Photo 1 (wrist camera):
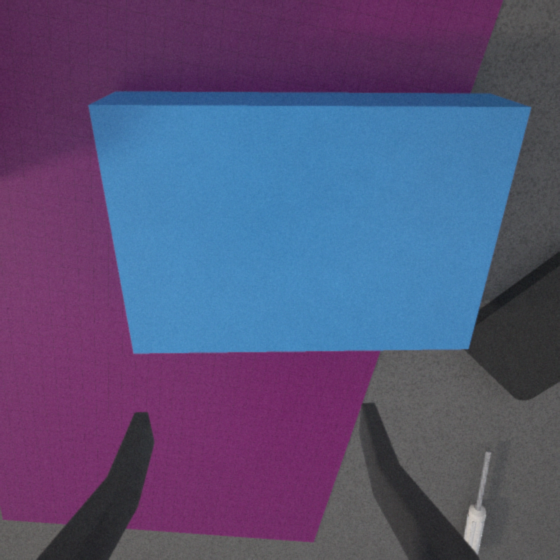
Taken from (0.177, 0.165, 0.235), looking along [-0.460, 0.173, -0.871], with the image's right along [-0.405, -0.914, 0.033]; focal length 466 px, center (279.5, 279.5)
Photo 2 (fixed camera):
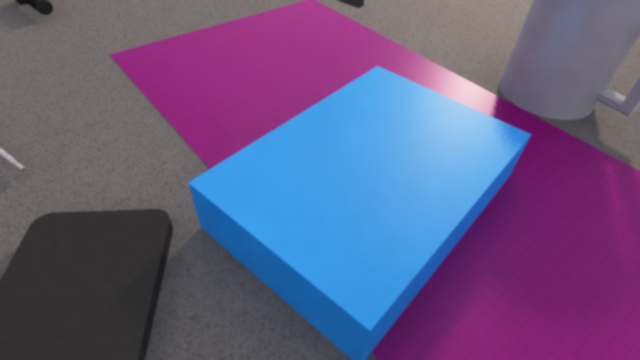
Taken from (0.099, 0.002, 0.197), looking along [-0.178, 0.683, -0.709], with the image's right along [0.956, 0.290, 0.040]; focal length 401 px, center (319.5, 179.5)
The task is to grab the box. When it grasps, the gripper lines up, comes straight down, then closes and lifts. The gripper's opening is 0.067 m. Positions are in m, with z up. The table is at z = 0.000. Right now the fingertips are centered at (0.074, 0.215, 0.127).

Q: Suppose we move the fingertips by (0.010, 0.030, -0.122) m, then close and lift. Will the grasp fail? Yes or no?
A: Yes

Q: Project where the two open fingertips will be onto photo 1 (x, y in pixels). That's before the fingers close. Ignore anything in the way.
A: (140, 263) and (262, 258)

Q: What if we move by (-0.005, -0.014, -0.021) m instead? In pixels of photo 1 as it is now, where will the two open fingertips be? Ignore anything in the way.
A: (205, 380) and (390, 373)

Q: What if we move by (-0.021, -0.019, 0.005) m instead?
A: (234, 463) and (438, 454)
